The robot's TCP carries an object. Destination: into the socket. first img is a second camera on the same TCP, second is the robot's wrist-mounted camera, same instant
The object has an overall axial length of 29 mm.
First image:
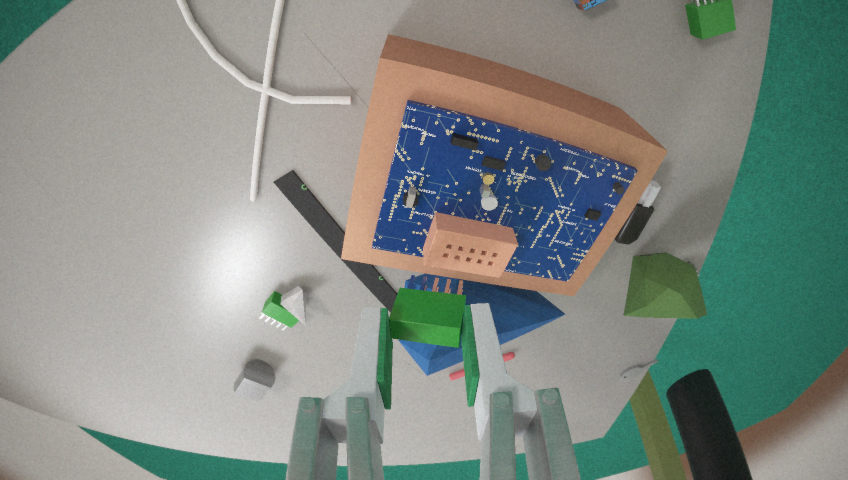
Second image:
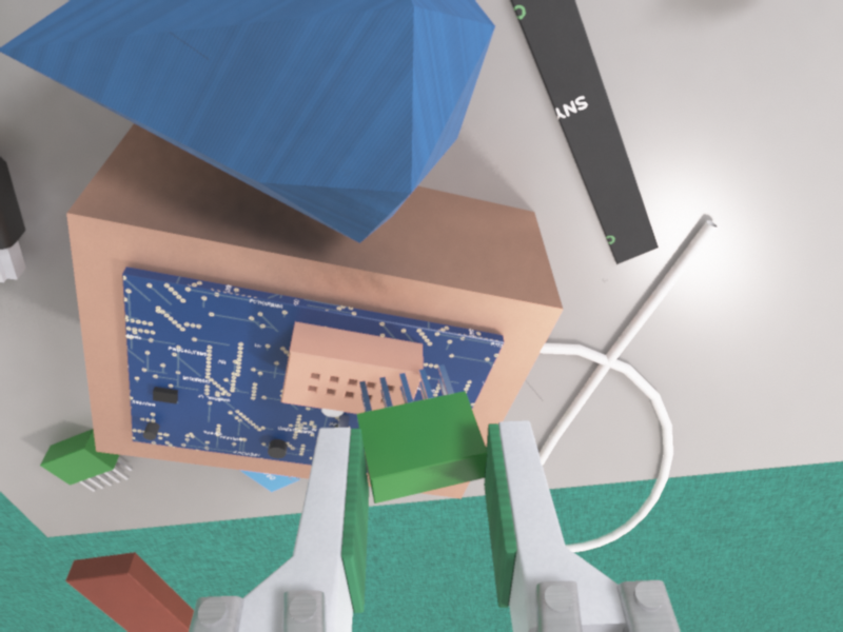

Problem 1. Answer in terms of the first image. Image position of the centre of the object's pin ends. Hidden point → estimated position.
[437, 283]
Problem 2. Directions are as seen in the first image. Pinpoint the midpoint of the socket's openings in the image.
[470, 255]
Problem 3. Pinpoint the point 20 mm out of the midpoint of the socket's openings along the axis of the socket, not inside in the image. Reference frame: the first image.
[476, 291]
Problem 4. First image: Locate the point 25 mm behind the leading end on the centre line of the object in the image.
[426, 327]
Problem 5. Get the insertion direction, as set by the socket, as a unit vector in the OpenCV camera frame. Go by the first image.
[-0.03, -0.64, 0.76]
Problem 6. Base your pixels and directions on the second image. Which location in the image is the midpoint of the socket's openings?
[350, 389]
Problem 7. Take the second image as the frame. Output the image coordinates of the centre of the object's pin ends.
[402, 381]
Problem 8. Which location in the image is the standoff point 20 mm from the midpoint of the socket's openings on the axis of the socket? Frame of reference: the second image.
[345, 449]
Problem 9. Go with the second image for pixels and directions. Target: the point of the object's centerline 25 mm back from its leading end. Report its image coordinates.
[426, 465]
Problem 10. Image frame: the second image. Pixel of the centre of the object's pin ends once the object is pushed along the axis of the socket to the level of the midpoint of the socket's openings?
[402, 363]
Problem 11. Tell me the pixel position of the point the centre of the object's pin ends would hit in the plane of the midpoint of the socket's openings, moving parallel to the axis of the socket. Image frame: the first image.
[436, 272]
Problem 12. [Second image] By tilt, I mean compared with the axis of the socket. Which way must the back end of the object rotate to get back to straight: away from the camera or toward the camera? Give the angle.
Toward the camera, 4°
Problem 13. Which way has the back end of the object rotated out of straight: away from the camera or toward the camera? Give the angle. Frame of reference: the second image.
Away from the camera, 4°
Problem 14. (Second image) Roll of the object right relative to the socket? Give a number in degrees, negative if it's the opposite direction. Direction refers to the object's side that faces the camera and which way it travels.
-16
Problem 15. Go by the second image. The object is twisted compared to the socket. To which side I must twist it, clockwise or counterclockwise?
Clockwise
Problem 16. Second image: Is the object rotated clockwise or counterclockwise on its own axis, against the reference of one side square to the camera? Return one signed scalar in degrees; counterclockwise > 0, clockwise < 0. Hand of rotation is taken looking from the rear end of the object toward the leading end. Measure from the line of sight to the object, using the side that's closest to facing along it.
-8
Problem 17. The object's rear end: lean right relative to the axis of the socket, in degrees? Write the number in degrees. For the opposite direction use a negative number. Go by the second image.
13
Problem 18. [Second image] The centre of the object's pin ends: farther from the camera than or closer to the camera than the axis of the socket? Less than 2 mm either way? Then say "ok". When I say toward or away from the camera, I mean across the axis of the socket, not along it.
closer
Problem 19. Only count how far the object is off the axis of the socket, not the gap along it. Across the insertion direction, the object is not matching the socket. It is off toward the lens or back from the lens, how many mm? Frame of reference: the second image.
Toward the lens, 10.8 mm.
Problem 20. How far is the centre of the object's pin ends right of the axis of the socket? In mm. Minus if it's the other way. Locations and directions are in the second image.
13.5
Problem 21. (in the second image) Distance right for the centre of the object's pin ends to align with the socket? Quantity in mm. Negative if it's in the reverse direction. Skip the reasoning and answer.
-13.5
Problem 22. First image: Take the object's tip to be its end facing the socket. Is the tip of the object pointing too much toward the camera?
No
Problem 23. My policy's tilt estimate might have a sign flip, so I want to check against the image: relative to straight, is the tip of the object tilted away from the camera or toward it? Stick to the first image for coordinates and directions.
The tip is tilted away from the camera.
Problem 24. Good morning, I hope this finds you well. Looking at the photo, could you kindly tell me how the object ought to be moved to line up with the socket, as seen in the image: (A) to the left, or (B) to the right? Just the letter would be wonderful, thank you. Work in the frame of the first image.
B
